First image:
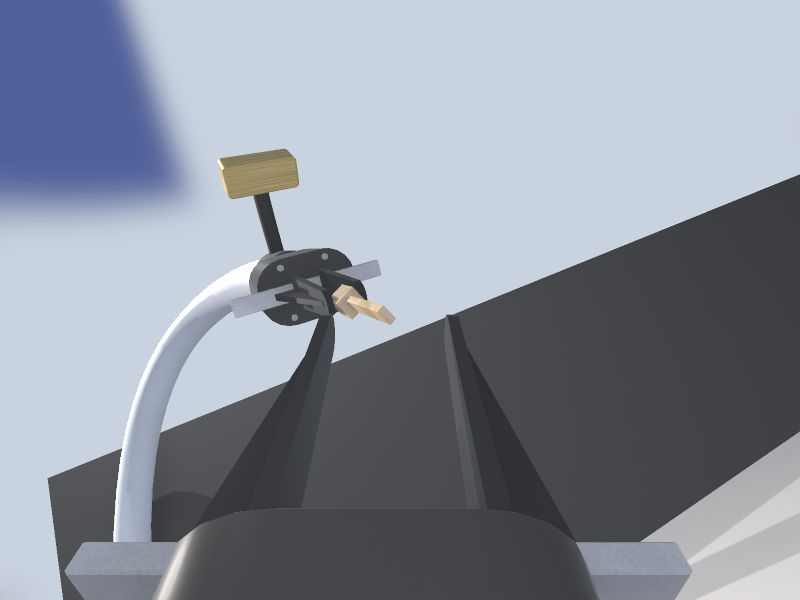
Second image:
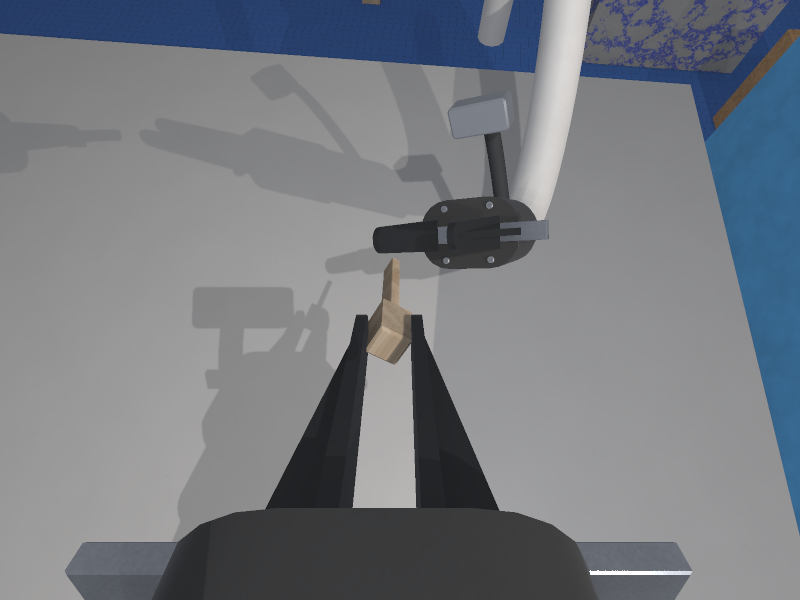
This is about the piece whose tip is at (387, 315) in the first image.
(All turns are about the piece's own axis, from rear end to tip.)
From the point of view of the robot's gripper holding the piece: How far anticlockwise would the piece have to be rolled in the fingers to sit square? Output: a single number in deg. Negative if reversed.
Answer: 30
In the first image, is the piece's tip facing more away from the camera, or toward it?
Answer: Toward
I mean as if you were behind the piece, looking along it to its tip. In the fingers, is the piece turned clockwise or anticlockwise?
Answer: Clockwise
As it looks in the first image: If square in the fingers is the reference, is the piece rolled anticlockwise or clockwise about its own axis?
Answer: Anticlockwise
